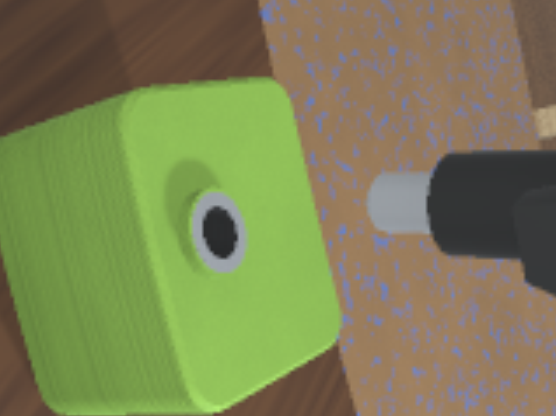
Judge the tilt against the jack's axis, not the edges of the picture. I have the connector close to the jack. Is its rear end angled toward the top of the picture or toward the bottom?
Bottom
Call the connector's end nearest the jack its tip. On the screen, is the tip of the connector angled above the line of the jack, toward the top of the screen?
Yes
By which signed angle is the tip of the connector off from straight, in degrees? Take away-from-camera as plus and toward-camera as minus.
+5.9°
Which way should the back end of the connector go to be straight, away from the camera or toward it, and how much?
Away from the camera, 5.9 degrees.
